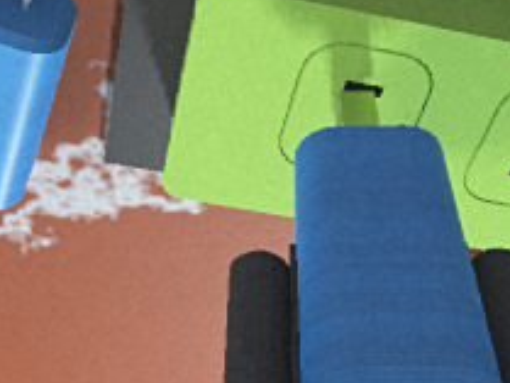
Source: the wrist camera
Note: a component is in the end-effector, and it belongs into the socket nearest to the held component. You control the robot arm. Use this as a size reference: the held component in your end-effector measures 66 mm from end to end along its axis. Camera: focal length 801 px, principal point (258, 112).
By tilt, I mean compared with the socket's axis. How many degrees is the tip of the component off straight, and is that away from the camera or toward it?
2°, toward the camera

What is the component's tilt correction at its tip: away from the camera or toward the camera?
The tip needs 2° away from the camera.

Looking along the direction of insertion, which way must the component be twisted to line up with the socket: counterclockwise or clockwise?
clockwise

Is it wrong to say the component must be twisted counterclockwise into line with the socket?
Yes
